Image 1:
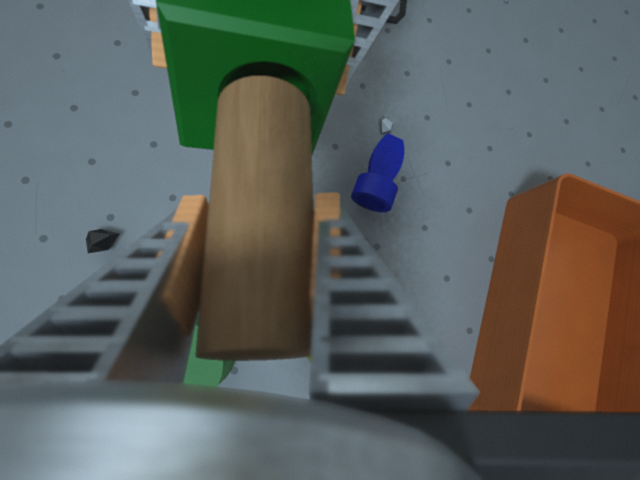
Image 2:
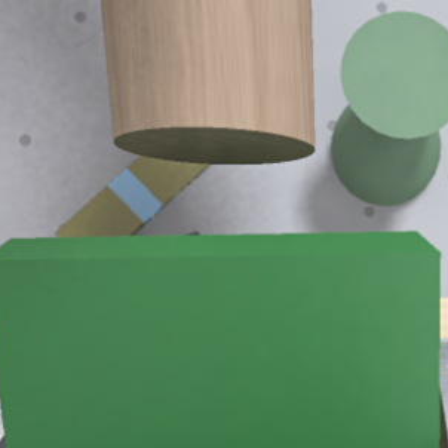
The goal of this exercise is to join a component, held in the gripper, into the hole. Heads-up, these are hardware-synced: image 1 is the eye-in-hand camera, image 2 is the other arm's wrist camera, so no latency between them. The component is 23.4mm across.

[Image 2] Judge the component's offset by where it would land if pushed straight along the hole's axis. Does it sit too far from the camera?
No.
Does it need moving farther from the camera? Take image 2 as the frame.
Yes.
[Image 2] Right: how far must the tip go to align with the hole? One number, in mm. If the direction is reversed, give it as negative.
0.3
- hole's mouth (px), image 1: (268, 102)
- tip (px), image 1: (264, 112)
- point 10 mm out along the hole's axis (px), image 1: (268, 130)
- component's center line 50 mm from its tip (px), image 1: (259, 305)
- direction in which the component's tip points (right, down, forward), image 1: [-0.04, -0.92, 0.38]
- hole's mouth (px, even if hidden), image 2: (227, 240)
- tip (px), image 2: (219, 149)
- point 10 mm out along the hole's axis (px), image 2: (222, 164)
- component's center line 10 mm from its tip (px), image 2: (214, 59)
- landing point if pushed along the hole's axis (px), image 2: (224, 238)
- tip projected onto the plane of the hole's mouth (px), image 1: (265, 81)
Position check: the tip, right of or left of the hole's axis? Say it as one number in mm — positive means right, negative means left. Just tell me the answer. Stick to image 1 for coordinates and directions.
-0.9
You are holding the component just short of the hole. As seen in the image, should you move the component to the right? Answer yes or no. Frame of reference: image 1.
Yes
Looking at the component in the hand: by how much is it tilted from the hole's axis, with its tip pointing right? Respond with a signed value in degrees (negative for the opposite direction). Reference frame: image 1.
1
